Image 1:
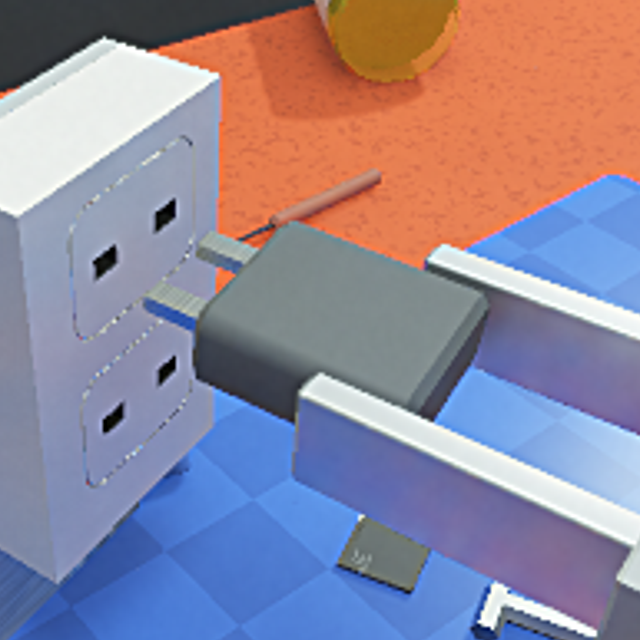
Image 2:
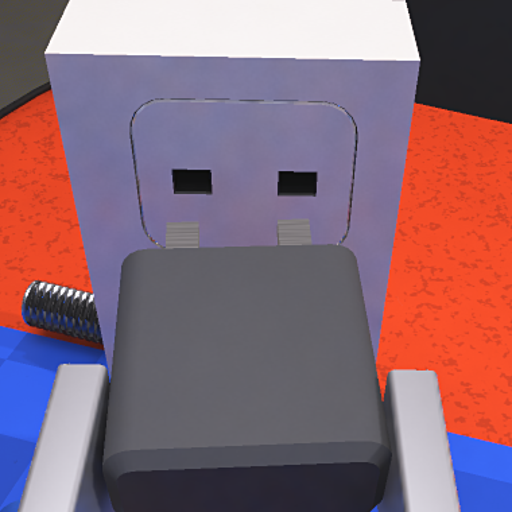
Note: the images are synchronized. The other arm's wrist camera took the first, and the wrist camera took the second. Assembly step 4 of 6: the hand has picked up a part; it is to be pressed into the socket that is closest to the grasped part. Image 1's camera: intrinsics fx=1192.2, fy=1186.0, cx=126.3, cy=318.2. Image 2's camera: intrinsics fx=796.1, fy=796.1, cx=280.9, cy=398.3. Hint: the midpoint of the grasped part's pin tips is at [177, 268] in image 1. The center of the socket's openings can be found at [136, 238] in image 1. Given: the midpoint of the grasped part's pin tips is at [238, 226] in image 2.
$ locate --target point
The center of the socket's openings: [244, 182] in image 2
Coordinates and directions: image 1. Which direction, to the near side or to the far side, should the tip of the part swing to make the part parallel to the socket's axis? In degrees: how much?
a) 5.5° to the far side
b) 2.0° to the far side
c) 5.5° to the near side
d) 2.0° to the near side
a
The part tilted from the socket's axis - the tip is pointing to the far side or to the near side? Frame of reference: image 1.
Near side
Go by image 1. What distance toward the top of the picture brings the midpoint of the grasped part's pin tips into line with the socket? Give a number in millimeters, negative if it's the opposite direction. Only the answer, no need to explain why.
2.5
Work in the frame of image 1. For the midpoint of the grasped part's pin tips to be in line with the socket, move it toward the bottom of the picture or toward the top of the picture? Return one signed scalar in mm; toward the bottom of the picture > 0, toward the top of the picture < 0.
-2.5
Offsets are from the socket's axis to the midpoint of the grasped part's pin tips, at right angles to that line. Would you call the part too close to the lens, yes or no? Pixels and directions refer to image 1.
No
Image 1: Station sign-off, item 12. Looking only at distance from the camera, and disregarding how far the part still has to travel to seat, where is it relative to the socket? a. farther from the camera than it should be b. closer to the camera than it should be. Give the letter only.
a
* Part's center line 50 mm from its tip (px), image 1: [385, 356]
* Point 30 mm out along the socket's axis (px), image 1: [248, 285]
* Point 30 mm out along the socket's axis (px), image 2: [238, 272]
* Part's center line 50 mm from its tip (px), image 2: [246, 424]
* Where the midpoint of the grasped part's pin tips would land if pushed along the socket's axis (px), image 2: [240, 193]
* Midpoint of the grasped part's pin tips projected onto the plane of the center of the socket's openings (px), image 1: [133, 250]
